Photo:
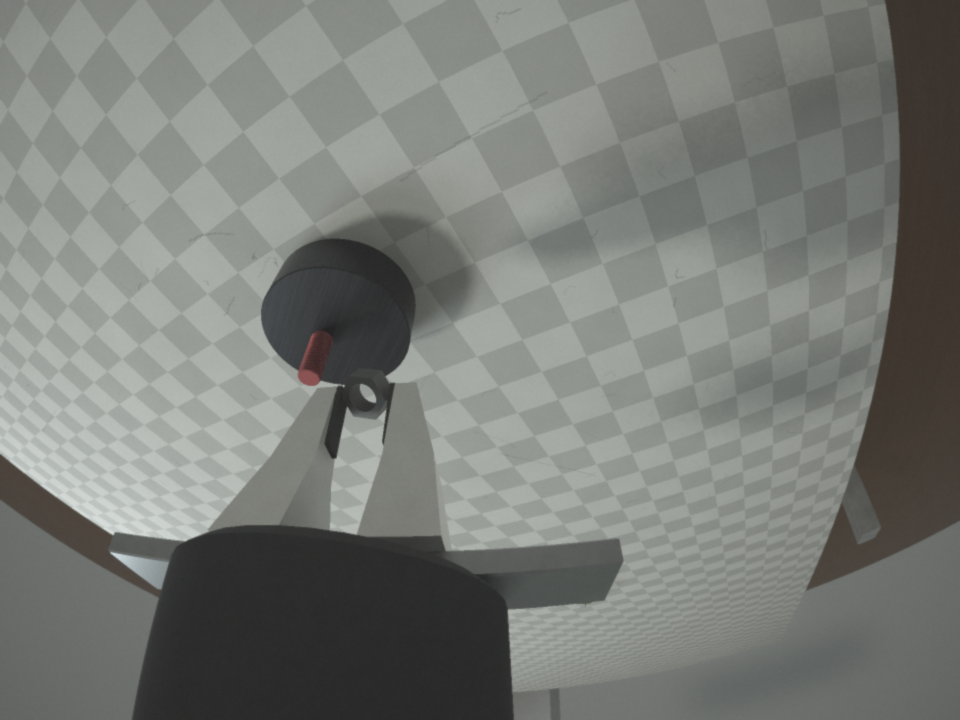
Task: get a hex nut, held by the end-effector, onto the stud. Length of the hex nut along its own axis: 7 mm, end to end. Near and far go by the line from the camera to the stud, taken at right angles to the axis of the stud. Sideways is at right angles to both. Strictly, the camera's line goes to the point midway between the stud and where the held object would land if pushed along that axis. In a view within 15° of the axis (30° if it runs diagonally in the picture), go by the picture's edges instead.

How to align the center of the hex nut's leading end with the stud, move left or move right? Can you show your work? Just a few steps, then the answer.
Leading end at [372, 389], stud at [308, 378]
Gap along the axis ≈ 7.3 mm
Pushed straight on, it lands at [376, 371]
Its miss has a component of 63.5 px right
Scale that way ≈ 3.15 px/mm
Offset = 63.5 / 3.15 = 20.2 mm
=> left
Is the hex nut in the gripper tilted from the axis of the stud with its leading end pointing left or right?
right
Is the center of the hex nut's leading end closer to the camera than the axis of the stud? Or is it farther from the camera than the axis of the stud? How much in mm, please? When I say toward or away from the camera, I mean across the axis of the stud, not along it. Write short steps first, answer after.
Leading end at [372, 389], stud at [308, 378]
Gap along the axis ≈ 7.3 mm
Pushed straight on, it lands at [376, 371]
Its miss has a component of 25.4 px closer to the camera
Scale that way ≈ 2.11 px/mm
Offset = 25.4 / 2.11 = 12.0 mm
=> 12.0 mm closer
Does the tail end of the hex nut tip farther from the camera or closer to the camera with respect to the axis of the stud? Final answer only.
closer
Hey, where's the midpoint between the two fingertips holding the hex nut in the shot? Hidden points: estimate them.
[368, 391]
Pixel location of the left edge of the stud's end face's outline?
[297, 375]
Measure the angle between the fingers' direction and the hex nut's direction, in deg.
28
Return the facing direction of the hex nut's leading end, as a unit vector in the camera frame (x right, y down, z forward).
[0.24, -0.32, 0.92]
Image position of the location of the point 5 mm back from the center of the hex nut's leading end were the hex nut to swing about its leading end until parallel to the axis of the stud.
[370, 401]
